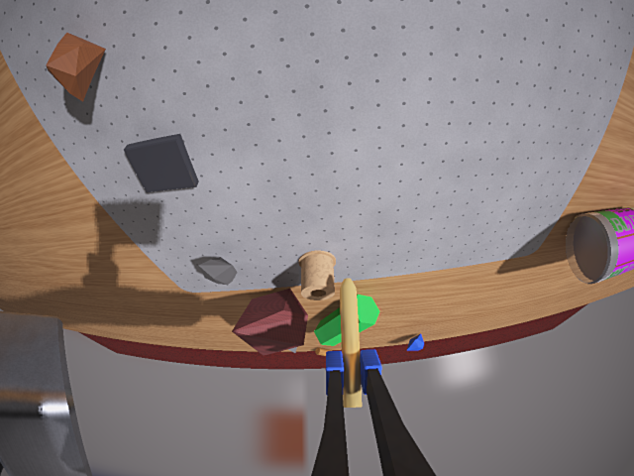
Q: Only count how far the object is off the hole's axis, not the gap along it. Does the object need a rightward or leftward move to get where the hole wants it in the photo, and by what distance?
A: Leftward, 18.8 mm
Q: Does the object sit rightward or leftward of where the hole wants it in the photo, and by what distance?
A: Rightward, 18.8 mm
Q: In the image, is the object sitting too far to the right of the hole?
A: Yes
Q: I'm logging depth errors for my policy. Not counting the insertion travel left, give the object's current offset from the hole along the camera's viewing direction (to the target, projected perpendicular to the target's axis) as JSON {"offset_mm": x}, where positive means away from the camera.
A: {"offset_mm": -16.7}
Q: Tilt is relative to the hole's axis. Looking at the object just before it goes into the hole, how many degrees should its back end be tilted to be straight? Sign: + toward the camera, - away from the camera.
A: +4.9°
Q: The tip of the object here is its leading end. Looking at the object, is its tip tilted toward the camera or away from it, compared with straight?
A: toward
